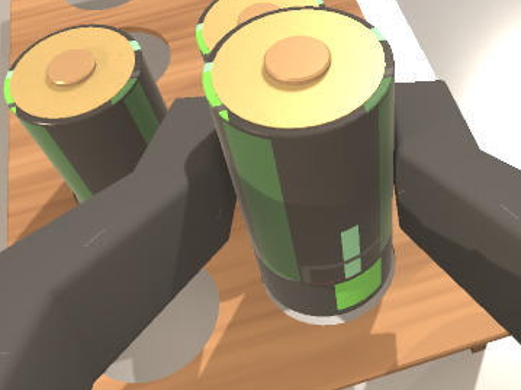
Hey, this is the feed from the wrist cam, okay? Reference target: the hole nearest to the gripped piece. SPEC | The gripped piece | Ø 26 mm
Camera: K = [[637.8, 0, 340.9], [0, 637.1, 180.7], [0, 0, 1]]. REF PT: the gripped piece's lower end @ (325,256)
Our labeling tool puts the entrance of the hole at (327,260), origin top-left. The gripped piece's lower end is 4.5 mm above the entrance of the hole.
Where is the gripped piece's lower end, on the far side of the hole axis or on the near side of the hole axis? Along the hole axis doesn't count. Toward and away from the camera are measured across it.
Near side

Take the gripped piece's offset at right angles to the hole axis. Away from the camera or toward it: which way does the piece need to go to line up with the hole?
away

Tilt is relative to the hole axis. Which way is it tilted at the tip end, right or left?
left

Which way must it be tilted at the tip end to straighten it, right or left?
right

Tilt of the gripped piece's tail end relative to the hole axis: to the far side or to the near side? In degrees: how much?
3° to the far side

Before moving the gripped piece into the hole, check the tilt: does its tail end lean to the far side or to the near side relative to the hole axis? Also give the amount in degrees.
3° to the far side

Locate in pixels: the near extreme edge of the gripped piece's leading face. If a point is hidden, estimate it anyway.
(337,316)

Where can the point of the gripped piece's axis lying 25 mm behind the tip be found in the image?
(314,178)

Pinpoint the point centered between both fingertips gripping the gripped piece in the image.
(312,127)

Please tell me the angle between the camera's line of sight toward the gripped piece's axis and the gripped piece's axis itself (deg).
31

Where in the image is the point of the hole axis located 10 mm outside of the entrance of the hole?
(322,236)

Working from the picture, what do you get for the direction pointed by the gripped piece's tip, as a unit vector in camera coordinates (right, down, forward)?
[0.05, 0.61, 0.79]

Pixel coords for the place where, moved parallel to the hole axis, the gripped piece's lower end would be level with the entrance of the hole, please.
(327,267)

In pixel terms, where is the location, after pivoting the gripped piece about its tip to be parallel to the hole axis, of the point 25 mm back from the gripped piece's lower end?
(311,185)

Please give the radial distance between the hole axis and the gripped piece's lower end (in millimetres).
2
